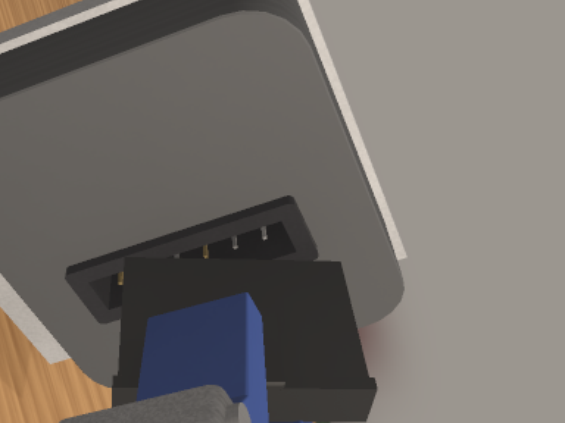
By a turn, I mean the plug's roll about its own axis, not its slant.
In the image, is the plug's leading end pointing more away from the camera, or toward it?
away

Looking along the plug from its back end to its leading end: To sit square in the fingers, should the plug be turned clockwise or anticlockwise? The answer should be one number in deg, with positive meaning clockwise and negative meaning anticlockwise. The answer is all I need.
-27

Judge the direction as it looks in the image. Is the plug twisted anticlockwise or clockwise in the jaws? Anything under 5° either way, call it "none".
clockwise

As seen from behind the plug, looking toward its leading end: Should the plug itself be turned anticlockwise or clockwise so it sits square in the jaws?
anticlockwise

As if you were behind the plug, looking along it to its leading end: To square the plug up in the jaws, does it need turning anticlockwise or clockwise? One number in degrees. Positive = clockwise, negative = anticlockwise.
-27
